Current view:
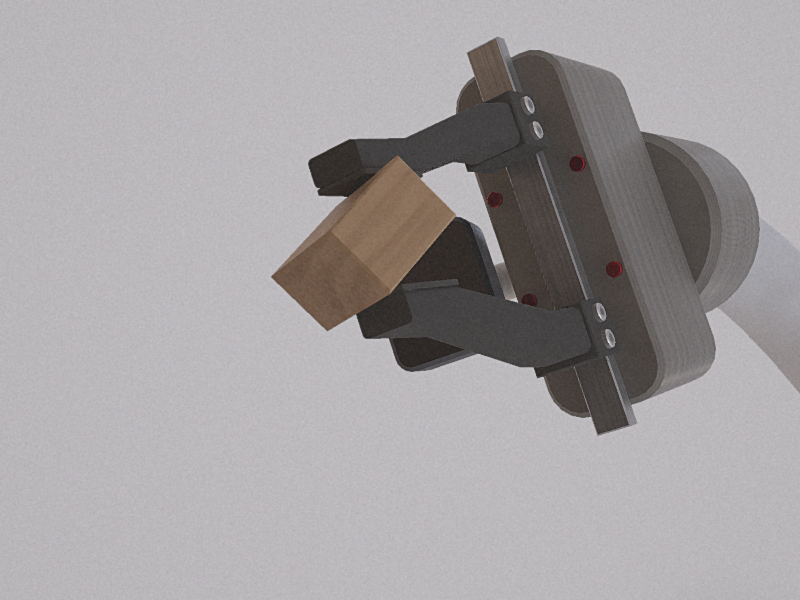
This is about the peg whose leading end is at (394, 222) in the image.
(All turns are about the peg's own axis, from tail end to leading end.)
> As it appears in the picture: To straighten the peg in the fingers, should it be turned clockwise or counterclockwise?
clockwise
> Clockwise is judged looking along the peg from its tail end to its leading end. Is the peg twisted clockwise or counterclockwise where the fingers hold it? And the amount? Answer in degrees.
clockwise, 31°
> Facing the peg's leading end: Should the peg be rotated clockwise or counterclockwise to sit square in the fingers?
clockwise
